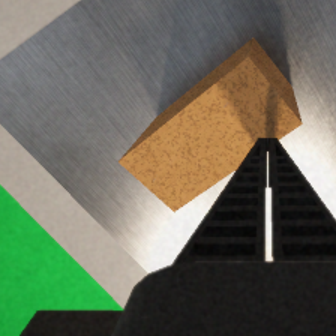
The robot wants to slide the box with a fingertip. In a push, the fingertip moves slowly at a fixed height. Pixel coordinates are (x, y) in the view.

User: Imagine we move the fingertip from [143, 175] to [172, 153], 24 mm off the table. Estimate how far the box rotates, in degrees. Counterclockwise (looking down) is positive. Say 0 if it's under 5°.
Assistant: 0
